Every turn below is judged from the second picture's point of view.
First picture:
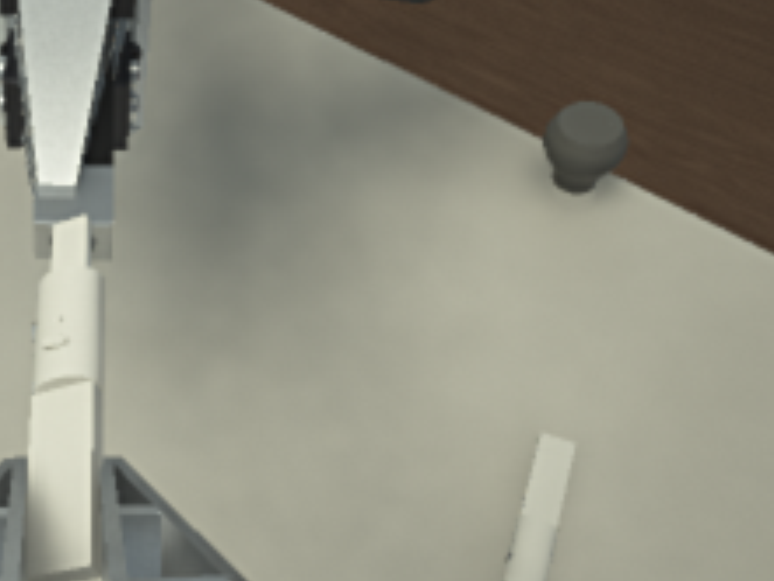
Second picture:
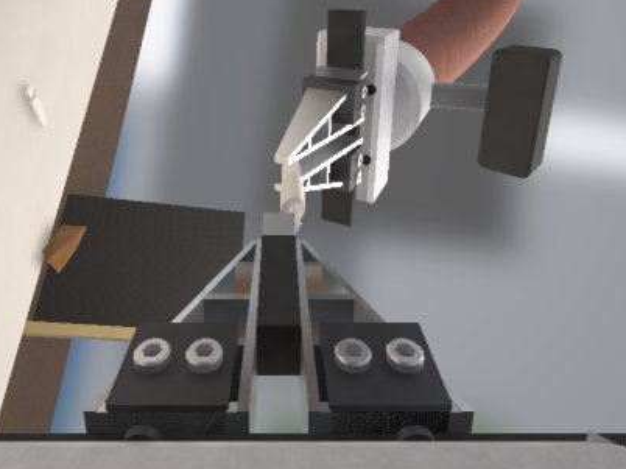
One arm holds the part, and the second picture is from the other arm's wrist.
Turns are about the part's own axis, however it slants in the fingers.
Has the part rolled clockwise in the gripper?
yes
